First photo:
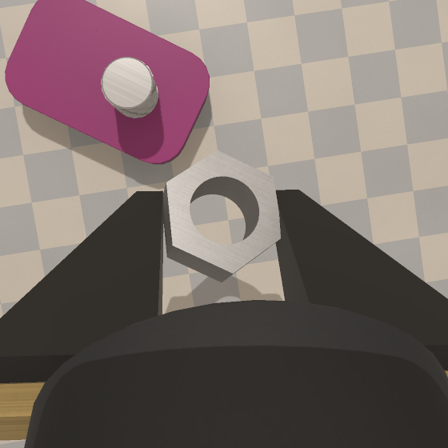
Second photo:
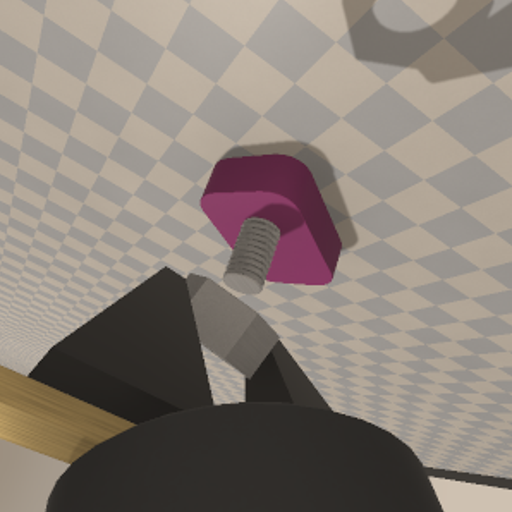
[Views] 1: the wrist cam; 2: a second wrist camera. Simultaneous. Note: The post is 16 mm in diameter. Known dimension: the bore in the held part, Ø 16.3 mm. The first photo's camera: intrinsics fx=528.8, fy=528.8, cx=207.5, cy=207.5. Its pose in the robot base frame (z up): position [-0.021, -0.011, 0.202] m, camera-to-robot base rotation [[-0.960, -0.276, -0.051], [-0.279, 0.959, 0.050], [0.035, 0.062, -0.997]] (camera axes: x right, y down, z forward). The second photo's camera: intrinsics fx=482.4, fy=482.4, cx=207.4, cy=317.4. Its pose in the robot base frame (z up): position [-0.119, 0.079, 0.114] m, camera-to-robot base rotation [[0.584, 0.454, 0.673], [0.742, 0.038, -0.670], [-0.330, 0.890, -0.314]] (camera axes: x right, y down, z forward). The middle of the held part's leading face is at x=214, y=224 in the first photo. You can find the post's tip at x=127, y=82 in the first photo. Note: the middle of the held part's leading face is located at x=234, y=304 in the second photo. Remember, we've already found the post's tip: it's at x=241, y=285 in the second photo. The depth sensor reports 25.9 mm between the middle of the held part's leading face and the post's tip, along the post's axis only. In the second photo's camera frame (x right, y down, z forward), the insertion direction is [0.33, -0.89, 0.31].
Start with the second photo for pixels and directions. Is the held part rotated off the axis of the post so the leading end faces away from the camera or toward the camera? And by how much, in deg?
toward, 13 degrees
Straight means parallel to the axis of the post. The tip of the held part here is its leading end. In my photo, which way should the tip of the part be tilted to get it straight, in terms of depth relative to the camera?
Away from the camera
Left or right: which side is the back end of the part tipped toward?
Left
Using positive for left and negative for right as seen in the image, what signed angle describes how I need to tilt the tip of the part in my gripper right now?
17°
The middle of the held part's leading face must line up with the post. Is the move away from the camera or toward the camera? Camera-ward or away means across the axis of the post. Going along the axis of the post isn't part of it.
away
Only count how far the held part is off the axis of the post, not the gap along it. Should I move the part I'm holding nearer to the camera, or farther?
I should move it farther.
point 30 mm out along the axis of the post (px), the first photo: x=112, y=60
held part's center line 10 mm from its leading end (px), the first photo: x=221, y=214
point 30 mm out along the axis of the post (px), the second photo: x=215, y=359
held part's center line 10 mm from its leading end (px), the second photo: x=212, y=334
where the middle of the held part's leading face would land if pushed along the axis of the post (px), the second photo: x=263, y=223
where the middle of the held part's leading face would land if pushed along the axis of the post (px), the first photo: x=210, y=216
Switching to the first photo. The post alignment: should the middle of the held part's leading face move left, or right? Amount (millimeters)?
left, 24.7 mm
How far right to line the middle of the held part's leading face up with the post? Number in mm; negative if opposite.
-24.7
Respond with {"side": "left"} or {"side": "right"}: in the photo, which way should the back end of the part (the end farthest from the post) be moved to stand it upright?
{"side": "left"}
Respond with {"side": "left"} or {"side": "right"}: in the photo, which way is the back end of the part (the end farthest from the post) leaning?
{"side": "right"}
